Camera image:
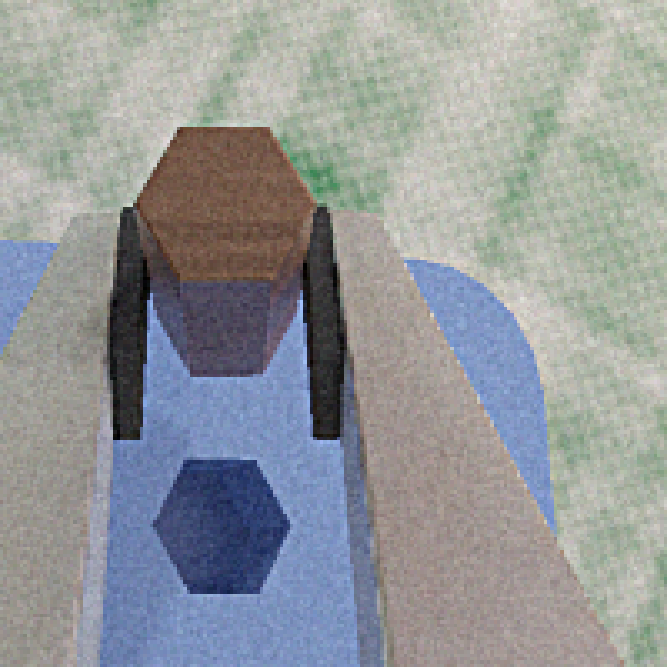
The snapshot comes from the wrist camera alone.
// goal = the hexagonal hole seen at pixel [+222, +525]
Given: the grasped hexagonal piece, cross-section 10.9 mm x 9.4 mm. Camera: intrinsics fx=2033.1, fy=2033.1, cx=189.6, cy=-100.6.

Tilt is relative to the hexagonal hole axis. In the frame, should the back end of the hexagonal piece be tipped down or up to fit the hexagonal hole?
down
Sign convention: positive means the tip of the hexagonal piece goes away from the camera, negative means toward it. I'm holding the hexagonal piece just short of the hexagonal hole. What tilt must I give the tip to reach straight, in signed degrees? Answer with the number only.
-18.1
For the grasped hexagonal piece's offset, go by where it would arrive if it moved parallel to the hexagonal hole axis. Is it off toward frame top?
Yes
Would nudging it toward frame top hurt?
Yes
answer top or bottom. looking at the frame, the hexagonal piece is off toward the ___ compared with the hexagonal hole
top
